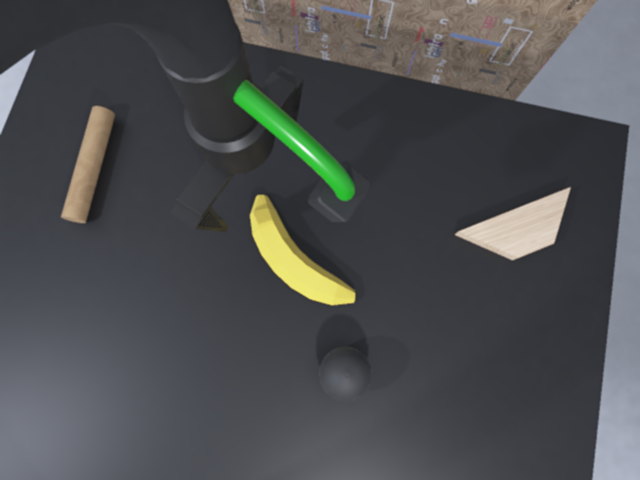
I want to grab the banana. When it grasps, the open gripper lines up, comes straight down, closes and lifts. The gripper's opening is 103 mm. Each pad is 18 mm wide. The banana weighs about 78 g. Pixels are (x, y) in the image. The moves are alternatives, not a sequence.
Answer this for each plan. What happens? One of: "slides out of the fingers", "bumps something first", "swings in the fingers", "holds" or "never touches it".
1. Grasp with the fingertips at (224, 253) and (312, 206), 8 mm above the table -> holds
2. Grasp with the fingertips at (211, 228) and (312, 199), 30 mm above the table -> never touches it
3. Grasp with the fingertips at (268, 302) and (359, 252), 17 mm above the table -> slides out of the fingers
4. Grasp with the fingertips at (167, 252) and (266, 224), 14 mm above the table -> bumps something first
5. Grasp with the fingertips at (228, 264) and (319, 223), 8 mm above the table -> holds
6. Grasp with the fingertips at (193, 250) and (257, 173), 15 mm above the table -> never touches it
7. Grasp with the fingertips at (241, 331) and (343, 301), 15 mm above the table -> bumps something first
